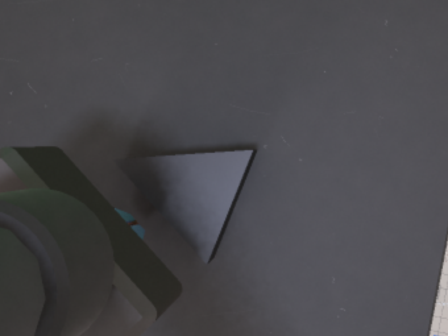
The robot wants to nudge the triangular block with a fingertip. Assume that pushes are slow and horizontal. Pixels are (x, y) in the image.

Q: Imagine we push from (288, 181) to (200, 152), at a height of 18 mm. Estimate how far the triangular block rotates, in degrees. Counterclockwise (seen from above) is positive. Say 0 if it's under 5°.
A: 44

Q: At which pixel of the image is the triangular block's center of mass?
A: (194, 189)

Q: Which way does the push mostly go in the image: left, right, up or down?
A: left
